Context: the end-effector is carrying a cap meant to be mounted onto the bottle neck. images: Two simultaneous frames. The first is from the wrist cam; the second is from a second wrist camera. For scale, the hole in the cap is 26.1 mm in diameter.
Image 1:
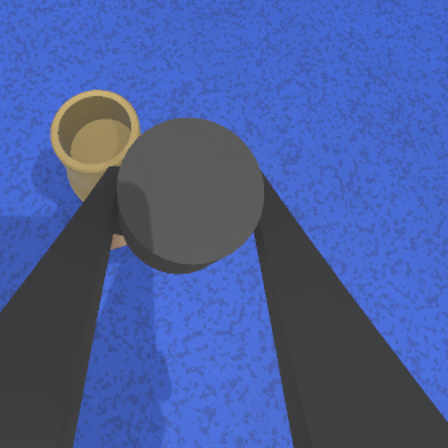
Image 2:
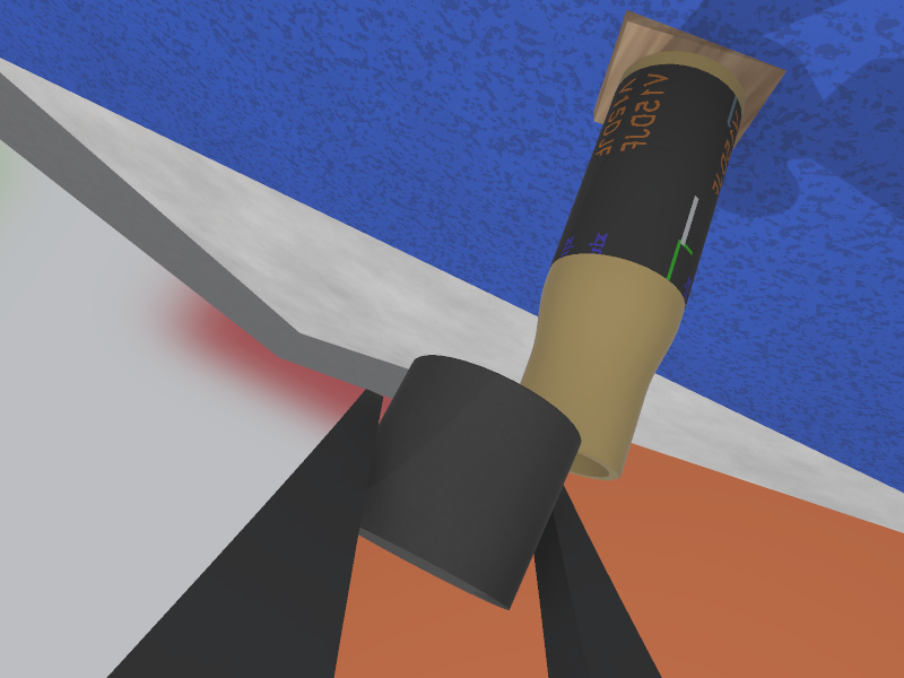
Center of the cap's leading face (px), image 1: [178, 211]
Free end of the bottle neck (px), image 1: [94, 129]
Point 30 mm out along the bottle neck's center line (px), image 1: [73, 81]
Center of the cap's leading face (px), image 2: [495, 404]
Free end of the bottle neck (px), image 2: [559, 457]
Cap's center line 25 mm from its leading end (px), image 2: [427, 542]
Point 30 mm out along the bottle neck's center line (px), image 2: [510, 602]
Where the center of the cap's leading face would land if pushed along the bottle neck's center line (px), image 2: [498, 394]
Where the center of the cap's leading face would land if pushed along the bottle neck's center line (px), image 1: [178, 213]
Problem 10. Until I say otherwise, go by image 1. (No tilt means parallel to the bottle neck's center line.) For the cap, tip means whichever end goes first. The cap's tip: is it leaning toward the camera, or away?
away
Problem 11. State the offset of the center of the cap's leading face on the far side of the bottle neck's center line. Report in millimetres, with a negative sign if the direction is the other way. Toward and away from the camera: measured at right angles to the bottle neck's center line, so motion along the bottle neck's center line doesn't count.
-30.1
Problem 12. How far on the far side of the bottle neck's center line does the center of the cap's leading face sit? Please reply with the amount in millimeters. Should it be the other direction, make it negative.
-30.1
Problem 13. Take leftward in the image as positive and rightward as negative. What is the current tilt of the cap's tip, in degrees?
5°
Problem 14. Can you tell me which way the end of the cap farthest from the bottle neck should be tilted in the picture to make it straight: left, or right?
Left
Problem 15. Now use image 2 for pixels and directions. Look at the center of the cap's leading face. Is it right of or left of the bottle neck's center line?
Left
